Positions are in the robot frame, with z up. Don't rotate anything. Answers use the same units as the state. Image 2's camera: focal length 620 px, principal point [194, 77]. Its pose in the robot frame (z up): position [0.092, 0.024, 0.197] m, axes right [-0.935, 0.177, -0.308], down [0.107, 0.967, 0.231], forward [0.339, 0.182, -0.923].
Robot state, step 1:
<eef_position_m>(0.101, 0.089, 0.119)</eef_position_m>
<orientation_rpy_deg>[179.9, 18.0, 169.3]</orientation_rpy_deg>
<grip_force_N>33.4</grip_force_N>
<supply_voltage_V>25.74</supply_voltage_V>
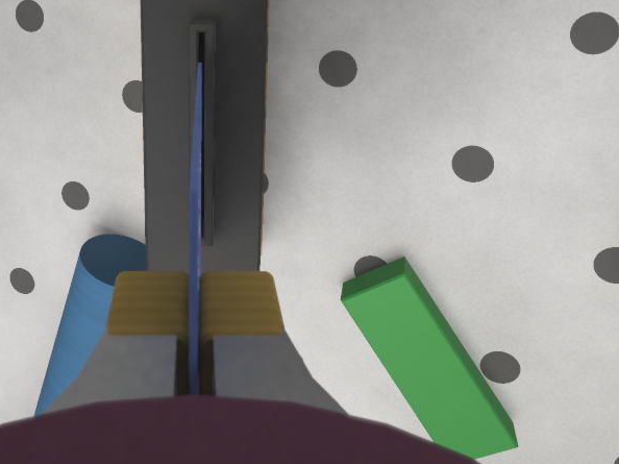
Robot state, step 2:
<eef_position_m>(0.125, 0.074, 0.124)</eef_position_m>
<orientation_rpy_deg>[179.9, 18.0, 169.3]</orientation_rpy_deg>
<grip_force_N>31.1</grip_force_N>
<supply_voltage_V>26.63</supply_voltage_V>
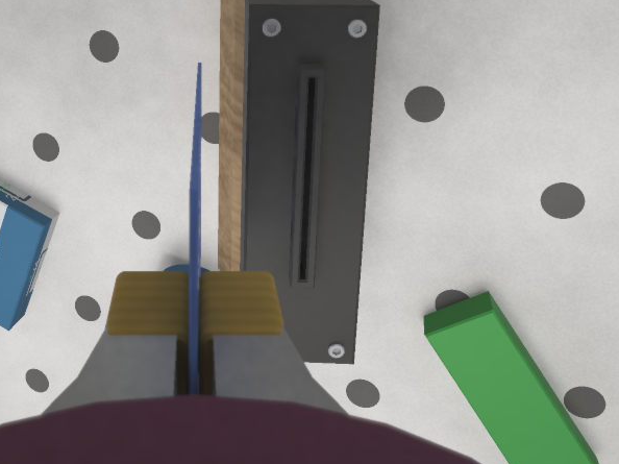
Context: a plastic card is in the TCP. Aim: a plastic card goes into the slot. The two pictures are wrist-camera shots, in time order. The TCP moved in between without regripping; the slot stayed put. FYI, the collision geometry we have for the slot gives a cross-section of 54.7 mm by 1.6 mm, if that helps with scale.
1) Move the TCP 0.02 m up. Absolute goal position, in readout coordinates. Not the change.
(0.125, 0.074, 0.144)
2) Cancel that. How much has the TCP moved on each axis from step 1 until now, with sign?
(0.024, -0.015, 0.005)
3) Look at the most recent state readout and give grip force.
31.1 N
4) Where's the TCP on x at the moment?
0.125 m
